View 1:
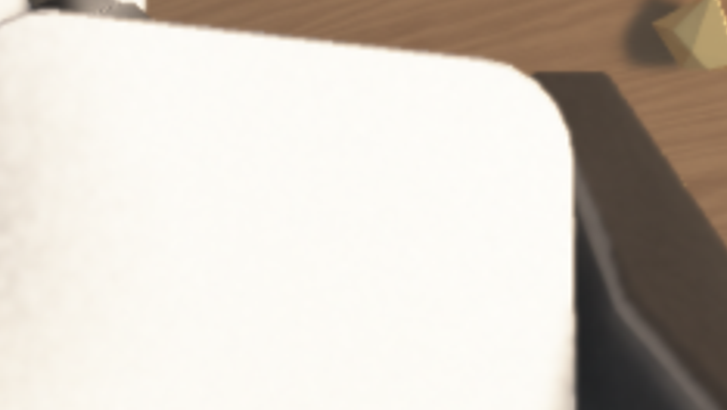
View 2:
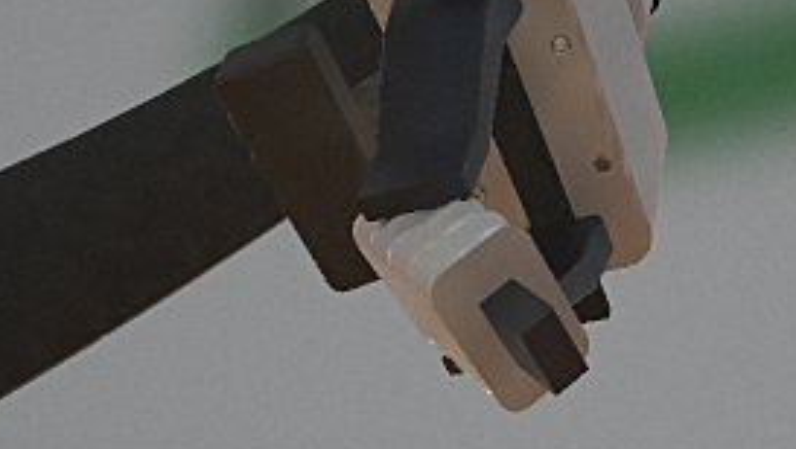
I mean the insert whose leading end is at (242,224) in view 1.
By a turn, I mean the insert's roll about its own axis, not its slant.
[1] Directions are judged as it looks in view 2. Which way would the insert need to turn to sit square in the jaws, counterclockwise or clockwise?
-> Clockwise
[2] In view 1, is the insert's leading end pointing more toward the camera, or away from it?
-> Away
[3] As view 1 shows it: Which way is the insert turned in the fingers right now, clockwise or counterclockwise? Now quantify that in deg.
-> Clockwise, 6 degrees
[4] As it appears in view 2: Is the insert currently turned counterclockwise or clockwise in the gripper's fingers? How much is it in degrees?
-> Counterclockwise, 6 degrees
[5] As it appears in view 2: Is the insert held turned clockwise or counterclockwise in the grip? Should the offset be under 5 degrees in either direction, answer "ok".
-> Counterclockwise
